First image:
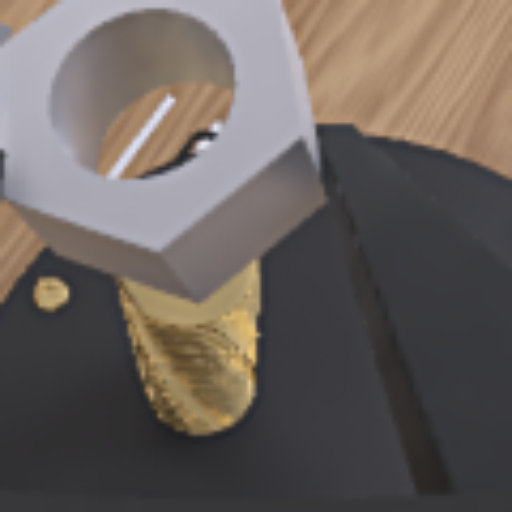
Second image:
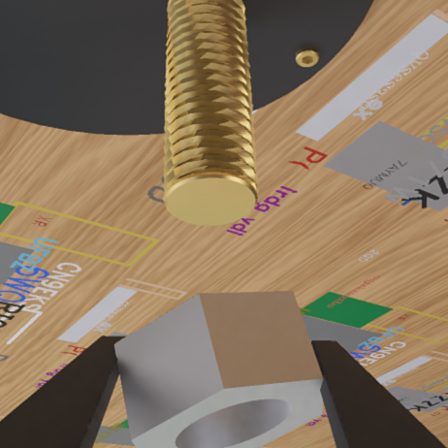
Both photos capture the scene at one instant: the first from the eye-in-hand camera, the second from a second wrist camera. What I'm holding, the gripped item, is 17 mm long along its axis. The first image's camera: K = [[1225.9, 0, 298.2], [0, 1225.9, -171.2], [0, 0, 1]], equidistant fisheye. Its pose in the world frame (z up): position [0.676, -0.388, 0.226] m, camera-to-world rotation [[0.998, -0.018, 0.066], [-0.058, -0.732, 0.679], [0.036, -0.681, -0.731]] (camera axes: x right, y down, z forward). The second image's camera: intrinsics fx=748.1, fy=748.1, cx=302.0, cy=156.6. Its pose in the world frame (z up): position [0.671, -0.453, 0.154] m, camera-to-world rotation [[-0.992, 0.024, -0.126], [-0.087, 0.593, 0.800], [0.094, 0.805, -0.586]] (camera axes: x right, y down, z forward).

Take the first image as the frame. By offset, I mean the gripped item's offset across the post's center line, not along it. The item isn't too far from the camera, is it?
Yes, it is.

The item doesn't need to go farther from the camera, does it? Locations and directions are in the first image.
No, it doesn't.

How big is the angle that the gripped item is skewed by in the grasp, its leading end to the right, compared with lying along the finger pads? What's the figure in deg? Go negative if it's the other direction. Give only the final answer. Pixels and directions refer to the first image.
16

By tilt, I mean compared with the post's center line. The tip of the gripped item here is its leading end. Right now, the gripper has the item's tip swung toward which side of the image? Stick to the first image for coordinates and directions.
Right

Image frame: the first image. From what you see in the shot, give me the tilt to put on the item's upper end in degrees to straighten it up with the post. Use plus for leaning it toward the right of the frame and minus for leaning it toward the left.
12°
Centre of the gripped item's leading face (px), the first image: (181, 158)
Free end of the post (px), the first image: (185, 259)
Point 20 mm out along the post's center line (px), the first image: (178, 197)
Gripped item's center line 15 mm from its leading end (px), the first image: (145, 99)
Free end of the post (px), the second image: (211, 202)
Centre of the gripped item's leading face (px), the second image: (211, 337)
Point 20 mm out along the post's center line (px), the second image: (213, 290)
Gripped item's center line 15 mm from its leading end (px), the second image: (231, 415)
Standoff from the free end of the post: 29.0 mm
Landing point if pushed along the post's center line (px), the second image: (208, 204)
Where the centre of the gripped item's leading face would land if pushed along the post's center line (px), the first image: (191, 255)

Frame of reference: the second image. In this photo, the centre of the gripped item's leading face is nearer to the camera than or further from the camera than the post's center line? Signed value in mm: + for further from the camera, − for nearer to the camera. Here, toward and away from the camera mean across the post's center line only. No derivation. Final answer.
0.7
